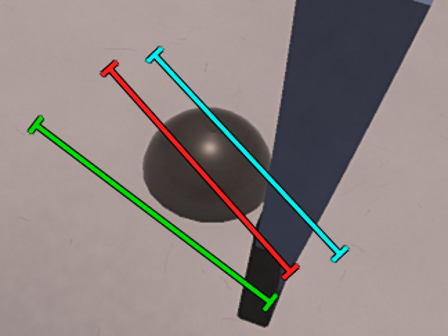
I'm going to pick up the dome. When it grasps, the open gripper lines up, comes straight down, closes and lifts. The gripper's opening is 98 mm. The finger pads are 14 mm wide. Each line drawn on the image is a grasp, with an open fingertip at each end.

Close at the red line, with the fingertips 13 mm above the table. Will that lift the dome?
No.
